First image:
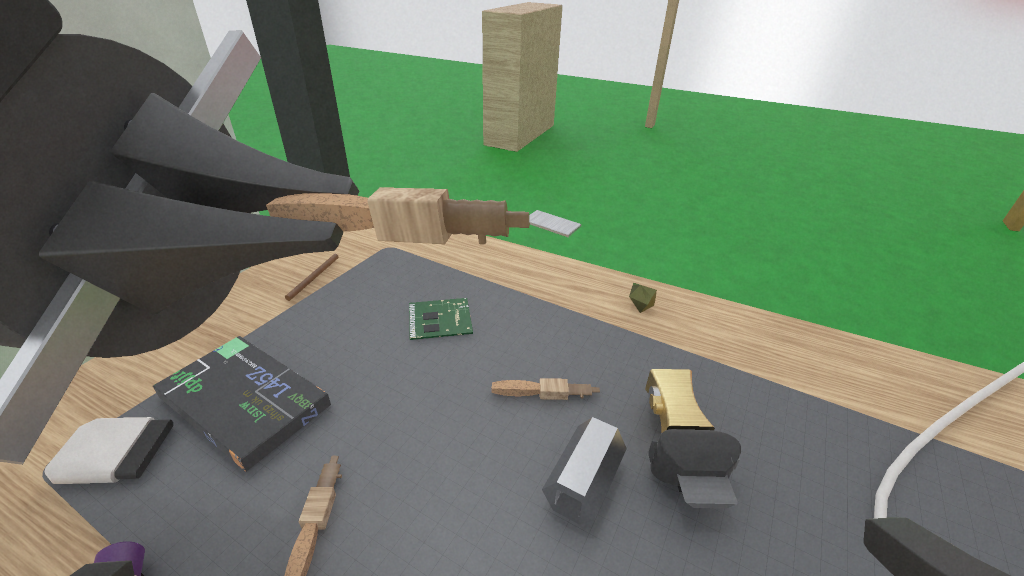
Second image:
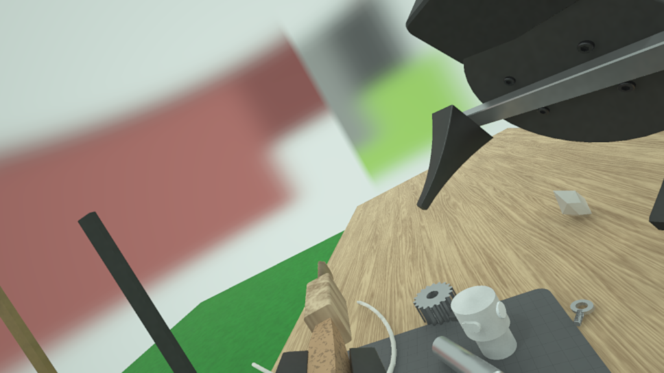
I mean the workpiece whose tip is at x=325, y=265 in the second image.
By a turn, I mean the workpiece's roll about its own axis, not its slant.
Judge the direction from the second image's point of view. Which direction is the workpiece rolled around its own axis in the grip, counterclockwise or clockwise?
counterclockwise
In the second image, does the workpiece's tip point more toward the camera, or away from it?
away
